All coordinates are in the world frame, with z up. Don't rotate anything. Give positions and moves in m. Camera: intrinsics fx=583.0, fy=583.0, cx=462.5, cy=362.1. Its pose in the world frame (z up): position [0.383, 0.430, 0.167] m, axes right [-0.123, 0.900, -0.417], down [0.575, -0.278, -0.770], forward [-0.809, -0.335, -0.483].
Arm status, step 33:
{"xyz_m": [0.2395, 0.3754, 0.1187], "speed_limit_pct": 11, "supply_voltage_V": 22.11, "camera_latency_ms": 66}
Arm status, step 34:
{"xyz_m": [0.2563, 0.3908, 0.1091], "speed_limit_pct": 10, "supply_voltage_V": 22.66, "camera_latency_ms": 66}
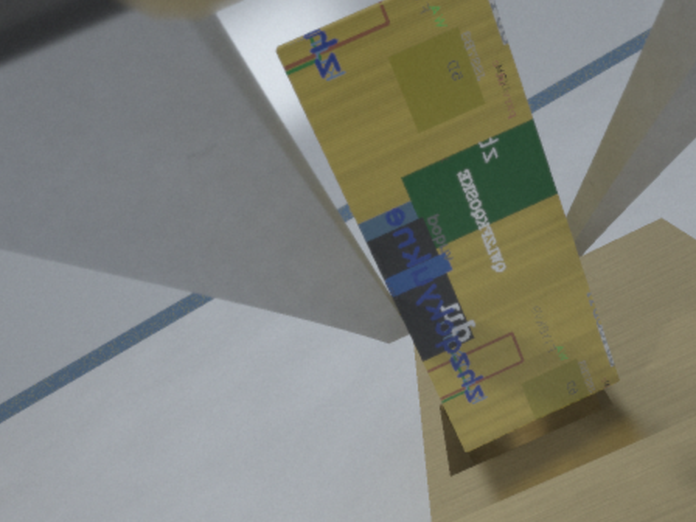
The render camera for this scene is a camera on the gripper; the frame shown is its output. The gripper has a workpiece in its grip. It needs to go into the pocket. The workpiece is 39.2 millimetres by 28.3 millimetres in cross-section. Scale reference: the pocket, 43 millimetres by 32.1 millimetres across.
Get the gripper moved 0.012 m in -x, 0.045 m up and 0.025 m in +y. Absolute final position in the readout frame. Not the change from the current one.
[0.2443, 0.4158, 0.1541]

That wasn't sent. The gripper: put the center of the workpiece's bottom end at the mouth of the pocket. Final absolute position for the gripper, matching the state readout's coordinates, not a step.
[0.2525, 0.3861, 0.1040]
